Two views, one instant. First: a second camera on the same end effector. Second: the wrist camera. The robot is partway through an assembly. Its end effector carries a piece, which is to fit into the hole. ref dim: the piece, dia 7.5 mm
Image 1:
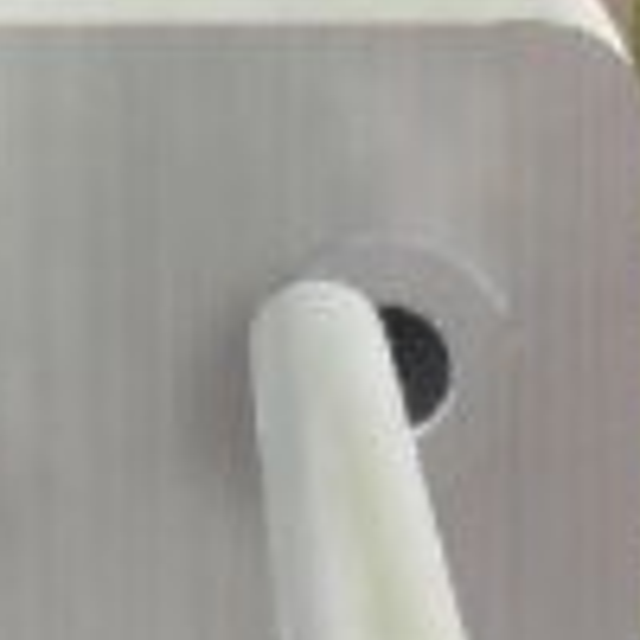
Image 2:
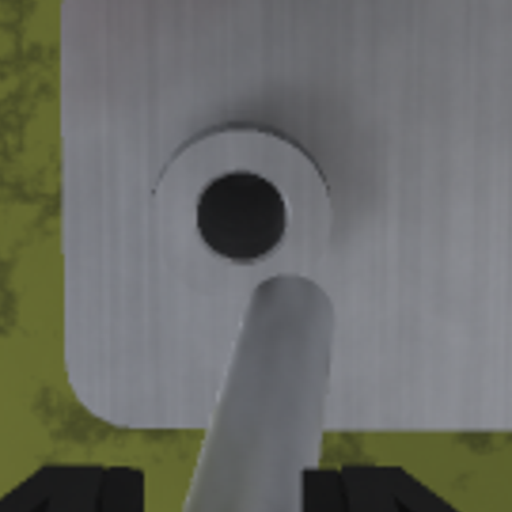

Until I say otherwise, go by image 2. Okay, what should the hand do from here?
Tilt the piece's back end 5° right and 4° away from the camera, pivoting on its tip. Move the piece 3 mm left and 5 mm towards the camera. Then guide it straight in.
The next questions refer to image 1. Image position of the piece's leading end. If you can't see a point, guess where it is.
(316, 345)
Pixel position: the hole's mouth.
(386, 372)
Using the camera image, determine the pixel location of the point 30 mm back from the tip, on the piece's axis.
(355, 556)
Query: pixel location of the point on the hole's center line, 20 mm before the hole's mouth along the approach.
(382, 472)
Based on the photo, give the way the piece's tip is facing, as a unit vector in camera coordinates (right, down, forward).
[-0.06, -0.21, 0.98]
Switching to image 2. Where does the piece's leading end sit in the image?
(289, 319)
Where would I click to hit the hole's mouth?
(241, 217)
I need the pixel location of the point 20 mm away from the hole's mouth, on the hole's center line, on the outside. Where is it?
(244, 289)
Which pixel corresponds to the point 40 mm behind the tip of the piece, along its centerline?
(251, 497)
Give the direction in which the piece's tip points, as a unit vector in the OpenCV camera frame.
[0.13, -0.09, 0.99]
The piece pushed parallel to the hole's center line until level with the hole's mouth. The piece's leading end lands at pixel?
(283, 272)
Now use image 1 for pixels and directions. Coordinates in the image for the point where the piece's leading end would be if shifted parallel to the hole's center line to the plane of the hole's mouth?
(324, 292)
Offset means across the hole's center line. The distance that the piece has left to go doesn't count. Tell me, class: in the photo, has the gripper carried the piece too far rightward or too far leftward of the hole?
It has carried it too far leftward.
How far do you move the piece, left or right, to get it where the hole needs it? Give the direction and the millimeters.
4 mm right
